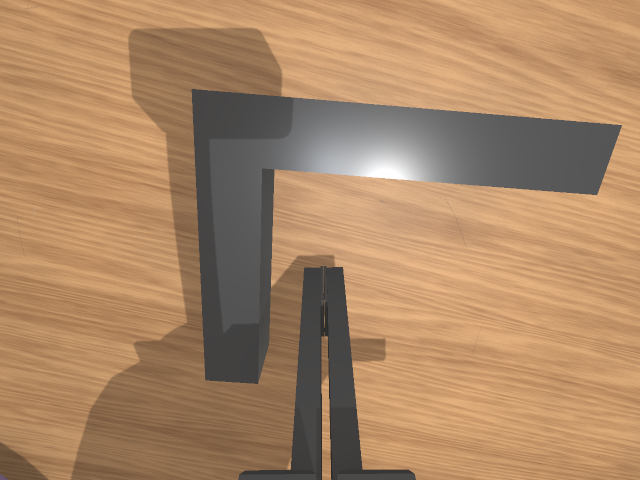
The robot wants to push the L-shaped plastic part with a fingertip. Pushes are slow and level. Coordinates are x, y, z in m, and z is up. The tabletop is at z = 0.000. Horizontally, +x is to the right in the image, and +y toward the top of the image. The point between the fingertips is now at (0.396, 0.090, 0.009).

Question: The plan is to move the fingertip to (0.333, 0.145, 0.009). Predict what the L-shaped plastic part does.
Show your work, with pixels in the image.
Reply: The push goes from (323, 284) to (175, 165).
In the image, it goes mostly left.
The center of mass is at (328, 200).
The push's line passes below the center of mass.
Pushing left, below the center of mass, turns it clockwise.
Answer: It slides, and turns clockwise by about 30° (seen from above).

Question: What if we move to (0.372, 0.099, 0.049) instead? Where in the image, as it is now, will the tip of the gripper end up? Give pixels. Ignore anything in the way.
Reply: (252, 312)

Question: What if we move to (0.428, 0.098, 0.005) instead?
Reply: (389, 265)
